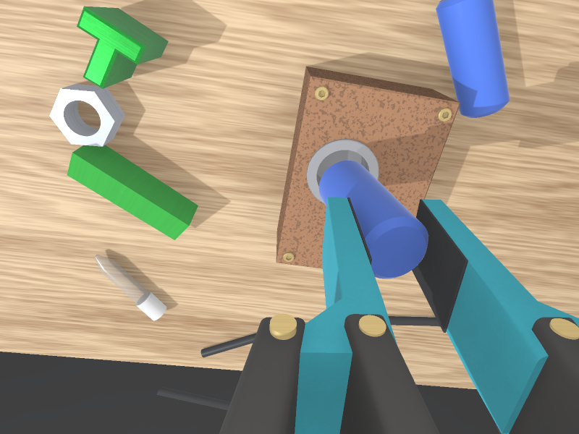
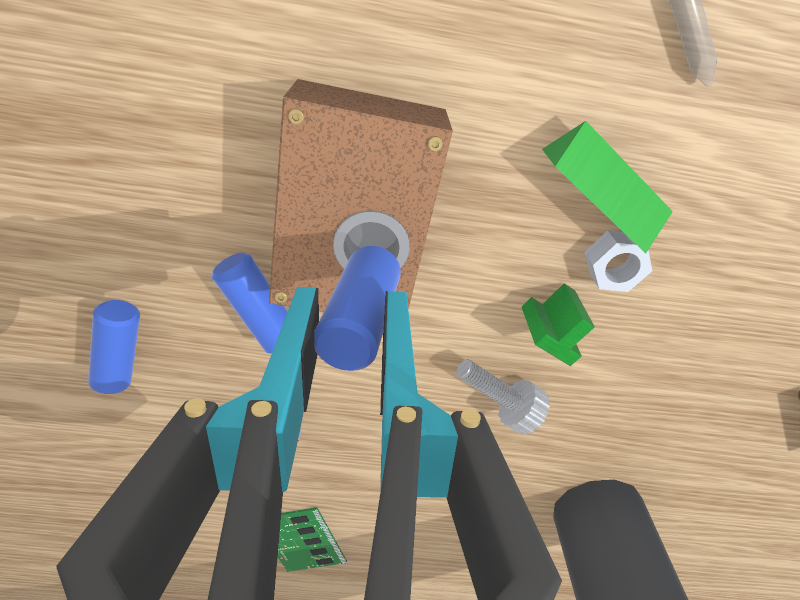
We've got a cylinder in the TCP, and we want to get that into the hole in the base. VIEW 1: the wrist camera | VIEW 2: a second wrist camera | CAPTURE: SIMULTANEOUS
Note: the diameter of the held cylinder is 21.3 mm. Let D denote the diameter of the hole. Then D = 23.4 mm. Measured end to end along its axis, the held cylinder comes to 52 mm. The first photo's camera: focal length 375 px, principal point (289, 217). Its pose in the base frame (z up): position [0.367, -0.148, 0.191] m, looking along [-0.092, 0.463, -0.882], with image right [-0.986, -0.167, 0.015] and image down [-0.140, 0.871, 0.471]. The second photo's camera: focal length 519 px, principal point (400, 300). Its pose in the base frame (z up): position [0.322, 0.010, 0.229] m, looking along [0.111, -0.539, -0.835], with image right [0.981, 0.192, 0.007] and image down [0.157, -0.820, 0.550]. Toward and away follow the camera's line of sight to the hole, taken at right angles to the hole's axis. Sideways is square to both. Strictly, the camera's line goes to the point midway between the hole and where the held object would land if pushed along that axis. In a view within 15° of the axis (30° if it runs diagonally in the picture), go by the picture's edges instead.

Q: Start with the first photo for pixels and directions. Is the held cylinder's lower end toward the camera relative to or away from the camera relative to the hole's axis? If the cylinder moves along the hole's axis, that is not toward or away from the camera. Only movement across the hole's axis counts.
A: Toward
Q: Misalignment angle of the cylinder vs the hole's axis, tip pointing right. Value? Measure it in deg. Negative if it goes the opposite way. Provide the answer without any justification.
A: -9
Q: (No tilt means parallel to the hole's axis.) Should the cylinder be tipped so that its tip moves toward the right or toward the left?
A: Its tip should move toward the right.
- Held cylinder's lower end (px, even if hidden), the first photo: (343, 183)
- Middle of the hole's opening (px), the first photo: (342, 175)
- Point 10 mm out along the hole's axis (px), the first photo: (346, 184)
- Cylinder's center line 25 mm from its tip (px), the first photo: (364, 210)
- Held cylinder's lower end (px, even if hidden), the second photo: (375, 267)
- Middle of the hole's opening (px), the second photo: (371, 247)
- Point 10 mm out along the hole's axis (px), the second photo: (370, 259)
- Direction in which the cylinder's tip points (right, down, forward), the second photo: [0.15, -0.55, 0.82]
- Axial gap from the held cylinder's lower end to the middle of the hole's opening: 13.3 mm
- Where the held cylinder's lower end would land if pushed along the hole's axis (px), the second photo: (376, 251)
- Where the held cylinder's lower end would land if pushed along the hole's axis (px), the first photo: (338, 171)
